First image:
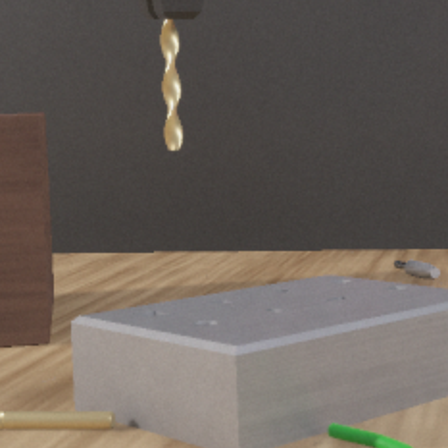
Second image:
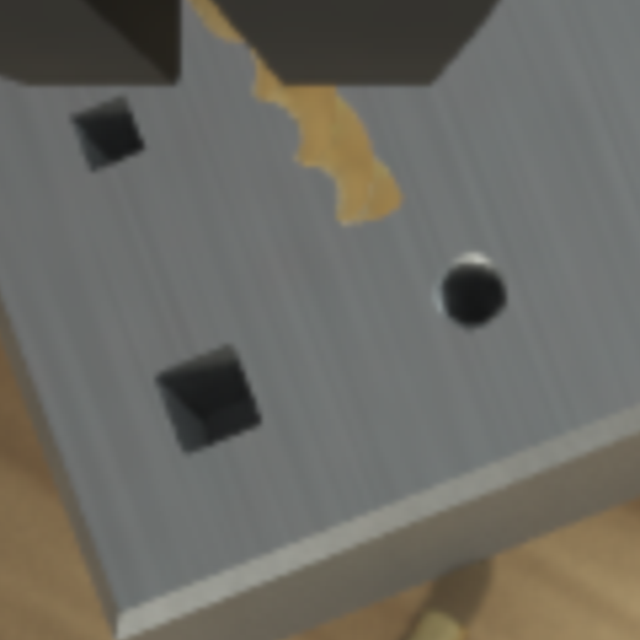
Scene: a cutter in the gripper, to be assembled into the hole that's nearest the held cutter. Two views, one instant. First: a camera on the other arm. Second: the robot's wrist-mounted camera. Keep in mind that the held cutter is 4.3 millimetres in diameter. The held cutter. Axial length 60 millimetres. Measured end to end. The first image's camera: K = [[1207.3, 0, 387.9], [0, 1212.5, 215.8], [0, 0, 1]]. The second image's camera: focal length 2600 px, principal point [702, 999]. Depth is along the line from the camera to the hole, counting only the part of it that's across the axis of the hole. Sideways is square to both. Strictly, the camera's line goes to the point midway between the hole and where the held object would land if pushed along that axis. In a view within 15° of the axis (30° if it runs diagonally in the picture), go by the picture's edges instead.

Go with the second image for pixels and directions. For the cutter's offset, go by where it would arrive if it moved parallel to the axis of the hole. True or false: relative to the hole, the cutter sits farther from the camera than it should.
False
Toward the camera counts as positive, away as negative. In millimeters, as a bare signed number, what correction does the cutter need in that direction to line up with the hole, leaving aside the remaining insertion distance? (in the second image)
-5
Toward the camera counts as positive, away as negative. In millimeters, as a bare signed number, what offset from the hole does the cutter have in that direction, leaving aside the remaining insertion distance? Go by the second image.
5
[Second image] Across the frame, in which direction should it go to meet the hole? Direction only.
right
